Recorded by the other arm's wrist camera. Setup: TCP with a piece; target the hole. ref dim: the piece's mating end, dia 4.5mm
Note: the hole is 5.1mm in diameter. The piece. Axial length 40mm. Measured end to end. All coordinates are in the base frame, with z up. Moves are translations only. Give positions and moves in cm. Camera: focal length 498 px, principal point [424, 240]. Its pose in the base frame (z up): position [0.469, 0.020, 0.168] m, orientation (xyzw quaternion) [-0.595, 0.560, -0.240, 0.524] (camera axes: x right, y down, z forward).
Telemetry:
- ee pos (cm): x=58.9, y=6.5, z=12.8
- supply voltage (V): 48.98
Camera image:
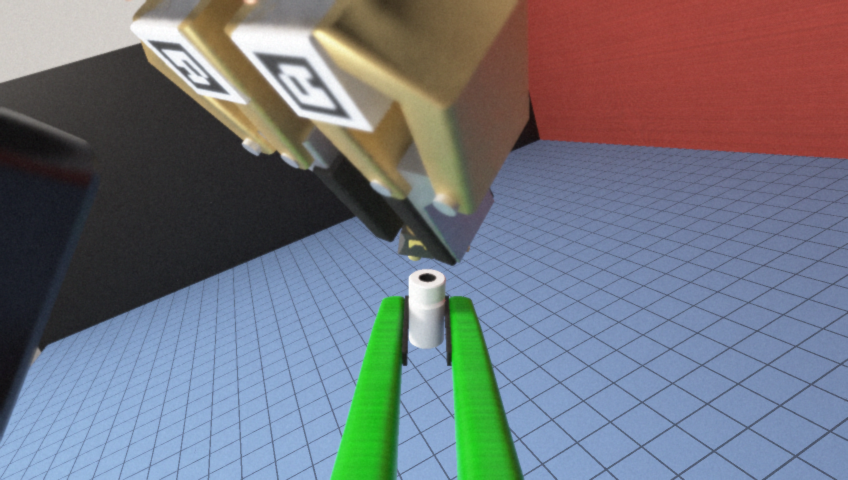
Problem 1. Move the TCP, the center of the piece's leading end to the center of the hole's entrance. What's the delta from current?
x=-0.2, y=-0.2, z=-0.7
